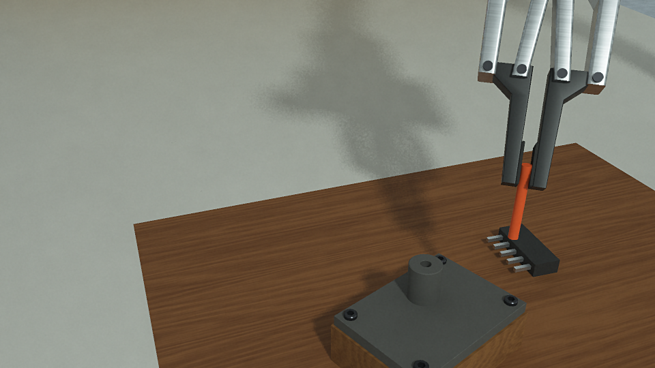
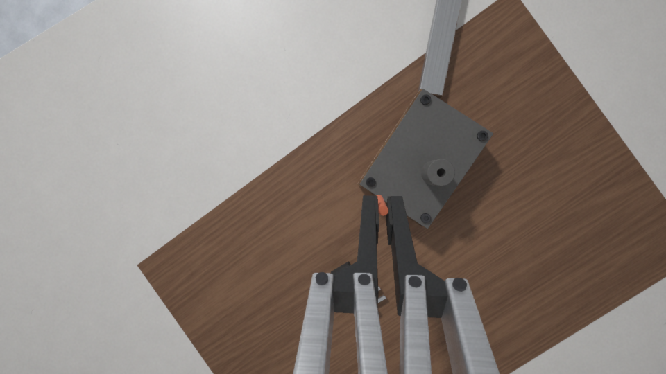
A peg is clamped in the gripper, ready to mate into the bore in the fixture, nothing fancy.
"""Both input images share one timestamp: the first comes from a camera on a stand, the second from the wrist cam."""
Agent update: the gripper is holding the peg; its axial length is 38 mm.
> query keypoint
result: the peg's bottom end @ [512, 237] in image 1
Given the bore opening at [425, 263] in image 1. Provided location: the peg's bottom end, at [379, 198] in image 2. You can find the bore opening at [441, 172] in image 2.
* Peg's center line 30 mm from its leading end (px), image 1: [523, 180]
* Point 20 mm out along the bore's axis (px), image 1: [429, 228]
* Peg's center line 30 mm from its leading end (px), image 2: [382, 207]
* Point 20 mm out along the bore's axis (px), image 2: [451, 172]
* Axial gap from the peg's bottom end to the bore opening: 12.0 mm
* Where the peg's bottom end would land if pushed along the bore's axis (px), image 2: [377, 197]
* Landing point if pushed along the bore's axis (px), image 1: [509, 258]
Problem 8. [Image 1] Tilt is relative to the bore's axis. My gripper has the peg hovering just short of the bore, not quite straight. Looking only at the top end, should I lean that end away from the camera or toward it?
Toward the camera.
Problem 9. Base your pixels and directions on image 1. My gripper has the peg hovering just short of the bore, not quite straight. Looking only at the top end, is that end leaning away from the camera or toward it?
Away from the camera.
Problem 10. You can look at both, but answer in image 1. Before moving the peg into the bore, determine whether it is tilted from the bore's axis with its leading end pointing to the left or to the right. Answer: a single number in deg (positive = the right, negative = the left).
-1
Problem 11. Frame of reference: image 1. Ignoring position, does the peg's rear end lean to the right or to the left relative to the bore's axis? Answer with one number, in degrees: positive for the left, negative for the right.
-1
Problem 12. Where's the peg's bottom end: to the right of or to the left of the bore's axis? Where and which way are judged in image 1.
Right
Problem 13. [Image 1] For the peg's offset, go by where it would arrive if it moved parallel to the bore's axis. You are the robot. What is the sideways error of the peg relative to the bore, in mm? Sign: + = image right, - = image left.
+38.5 mm
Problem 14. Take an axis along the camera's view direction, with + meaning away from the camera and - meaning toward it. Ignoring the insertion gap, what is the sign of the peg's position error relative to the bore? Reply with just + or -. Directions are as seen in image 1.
+
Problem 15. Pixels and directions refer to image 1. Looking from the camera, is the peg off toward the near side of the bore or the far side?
Far side
